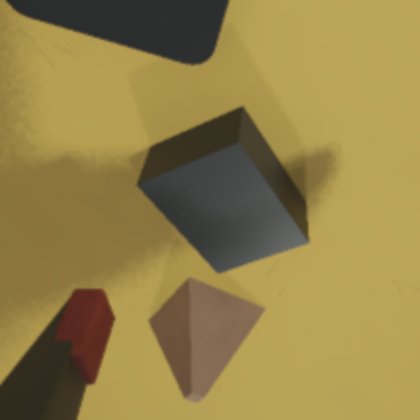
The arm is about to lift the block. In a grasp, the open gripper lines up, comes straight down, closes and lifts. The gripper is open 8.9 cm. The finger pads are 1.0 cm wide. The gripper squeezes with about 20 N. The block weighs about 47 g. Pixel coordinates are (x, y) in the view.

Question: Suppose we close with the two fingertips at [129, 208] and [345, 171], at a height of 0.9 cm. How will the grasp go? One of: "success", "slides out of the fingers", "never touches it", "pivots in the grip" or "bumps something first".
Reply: success
